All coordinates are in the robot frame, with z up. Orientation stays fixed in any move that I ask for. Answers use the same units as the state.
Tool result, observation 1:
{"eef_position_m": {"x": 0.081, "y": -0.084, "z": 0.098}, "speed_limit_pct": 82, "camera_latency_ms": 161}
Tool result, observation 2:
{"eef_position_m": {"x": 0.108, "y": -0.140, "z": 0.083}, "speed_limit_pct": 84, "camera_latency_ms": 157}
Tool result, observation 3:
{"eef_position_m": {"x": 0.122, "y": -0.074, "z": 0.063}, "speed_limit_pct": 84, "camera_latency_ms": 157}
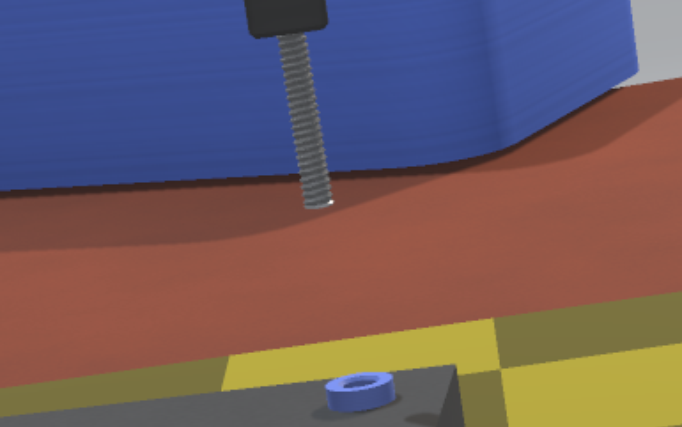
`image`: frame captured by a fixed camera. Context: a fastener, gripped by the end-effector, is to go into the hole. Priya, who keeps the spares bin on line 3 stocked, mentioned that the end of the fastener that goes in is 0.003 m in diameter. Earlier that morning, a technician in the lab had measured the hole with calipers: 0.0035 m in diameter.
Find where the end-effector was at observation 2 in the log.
{"x": 0.108, "y": -0.140, "z": 0.083}
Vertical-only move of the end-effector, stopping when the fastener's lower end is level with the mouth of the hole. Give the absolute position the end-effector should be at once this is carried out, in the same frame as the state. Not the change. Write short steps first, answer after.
Now at {"x": 0.122, "y": -0.074, "z": 0.063}
Move by {"x": 0.000, "y": 0.000, "z": -0.018}
x: 0.122 + 0.000 = 0.122
y: -0.074 + 0.000 = -0.074
z: 0.063 - 0.018 = 0.045
Answer: {"x": 0.122, "y": -0.074, "z": 0.045}
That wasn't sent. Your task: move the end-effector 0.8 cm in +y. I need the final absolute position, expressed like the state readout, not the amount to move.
{"x": 0.122, "y": -0.066, "z": 0.063}
